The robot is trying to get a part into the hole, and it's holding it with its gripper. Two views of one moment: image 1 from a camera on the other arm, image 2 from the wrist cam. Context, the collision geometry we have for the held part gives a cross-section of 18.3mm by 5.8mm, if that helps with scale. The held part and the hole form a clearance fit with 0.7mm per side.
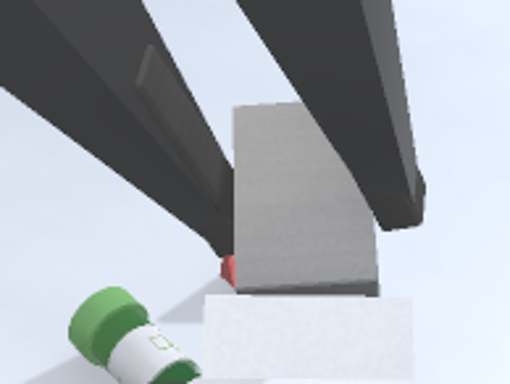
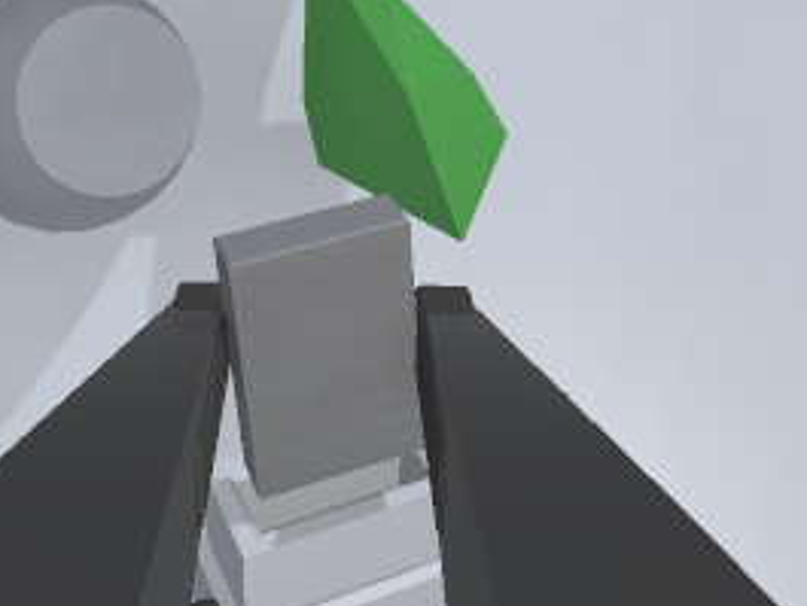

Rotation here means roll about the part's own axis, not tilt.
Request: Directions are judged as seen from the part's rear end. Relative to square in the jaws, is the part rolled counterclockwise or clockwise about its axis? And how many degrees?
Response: Counterclockwise, 20°

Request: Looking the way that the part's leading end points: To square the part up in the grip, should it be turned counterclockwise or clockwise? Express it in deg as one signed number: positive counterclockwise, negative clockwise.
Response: -20

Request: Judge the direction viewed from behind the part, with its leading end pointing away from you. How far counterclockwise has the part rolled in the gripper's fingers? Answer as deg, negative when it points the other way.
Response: 20
